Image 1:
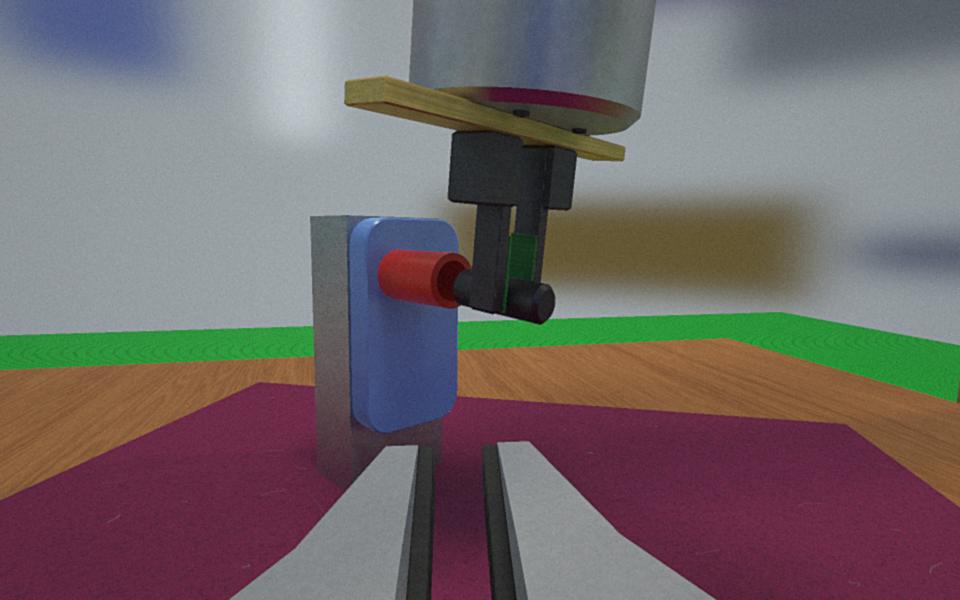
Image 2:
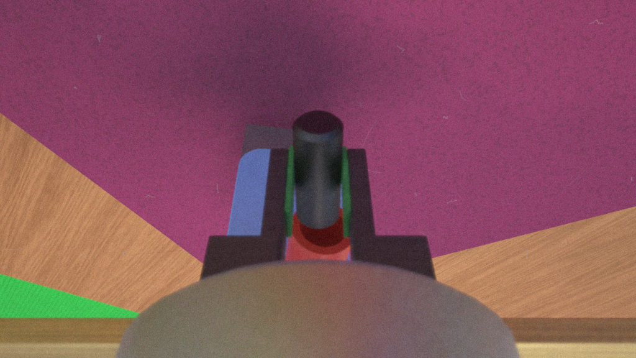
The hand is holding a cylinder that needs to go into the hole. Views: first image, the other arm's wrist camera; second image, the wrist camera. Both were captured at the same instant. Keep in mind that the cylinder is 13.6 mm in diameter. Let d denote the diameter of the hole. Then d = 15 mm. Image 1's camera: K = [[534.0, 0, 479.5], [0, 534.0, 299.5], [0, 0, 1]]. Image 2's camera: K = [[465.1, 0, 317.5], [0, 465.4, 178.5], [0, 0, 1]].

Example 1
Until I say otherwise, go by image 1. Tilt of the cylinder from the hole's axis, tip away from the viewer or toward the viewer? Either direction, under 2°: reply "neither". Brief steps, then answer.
If it were straight, the cylinder would be seen about 42° from end-on
It's seen about 51° from end-on
Its tail end leans 51 - 42 = 9° away from the viewer, so its tip points toward the viewer
Answer: toward

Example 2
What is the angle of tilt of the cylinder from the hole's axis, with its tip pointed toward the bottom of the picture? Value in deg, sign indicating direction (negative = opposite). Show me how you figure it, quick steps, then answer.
Tip at (462, 286)
30 mm back along its center line: (531, 301)
If it were straight, that would be at (524, 294)
The difference has a component of 6.6 px toward the bottom of the picture
At about 3.07 px/mm, that's 6.6 / 3.07 = 2.1 mm
Its tail end leans asin(2.1 / 30) = 4° that way, so its tip points toward the top of the picture
Answer: -4

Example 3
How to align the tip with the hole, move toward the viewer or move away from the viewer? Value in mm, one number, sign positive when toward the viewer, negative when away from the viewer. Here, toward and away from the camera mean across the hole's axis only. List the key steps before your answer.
Image 1: tip at (462, 286), hole at (452, 280)
Image 2: tip at (318, 215), hole at (323, 226)
Let g be the gap along the axis, d the offset away from image 1's camera, and s the offset downward in image 1
s ≈ 1.7 mm
In image 1 it looks 3.8 mm out along the axis: 0.65 g + 0.76 d = 3.8
In image 2 it looks -2.5 mm across the axis (right is positive): -1.0 d - 0.06 s = -2.5
Solving: g = 3.0 mm, d = 2.4 mm
Answer: +2.4

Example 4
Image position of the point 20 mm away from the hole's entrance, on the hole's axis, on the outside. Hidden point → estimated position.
(491, 285)

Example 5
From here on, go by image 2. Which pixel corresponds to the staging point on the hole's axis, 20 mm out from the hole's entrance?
(333, 186)

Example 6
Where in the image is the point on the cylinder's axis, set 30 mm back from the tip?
(318, 140)

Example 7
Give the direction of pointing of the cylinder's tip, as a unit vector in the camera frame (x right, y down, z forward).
[0.00, 0.73, 0.68]

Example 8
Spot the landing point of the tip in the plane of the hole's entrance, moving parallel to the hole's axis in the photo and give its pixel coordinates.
(316, 221)

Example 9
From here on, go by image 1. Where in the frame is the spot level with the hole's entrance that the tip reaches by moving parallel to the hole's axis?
(457, 286)

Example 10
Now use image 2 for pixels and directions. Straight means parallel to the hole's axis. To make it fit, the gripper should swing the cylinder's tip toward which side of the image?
Left
